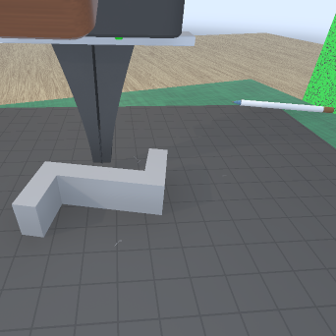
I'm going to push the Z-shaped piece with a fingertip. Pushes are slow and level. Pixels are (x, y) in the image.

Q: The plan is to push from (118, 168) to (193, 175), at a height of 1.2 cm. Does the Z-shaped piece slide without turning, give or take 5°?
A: No.

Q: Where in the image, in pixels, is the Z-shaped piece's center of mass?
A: (102, 187)
